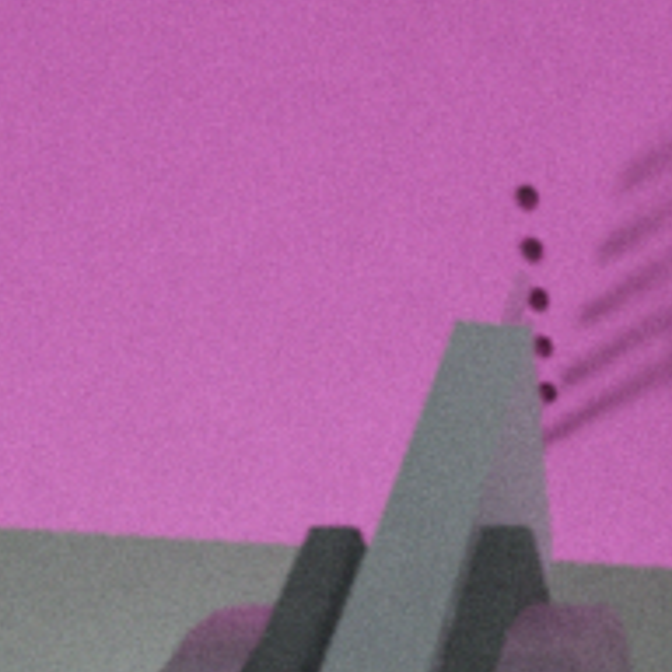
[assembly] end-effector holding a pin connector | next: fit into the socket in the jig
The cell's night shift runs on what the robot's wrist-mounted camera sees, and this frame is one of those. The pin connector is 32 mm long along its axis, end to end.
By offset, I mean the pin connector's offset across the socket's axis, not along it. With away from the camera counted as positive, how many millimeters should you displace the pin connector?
-1.4 mm
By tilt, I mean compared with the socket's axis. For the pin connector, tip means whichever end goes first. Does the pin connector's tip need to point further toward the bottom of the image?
Yes
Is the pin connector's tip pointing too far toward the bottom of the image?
No
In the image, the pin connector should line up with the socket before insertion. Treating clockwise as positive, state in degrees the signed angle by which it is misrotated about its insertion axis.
+6°
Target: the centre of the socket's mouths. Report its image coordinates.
(537, 298)
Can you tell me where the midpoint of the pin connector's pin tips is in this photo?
(532, 367)
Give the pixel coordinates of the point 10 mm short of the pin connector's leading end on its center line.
(500, 476)
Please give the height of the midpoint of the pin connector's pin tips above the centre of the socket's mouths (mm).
2.1 mm
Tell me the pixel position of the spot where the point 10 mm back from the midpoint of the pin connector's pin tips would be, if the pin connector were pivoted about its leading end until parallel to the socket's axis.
(463, 406)
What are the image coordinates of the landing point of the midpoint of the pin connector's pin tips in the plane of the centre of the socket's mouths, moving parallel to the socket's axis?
(543, 361)
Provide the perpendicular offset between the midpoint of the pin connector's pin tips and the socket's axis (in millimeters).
3.3 mm
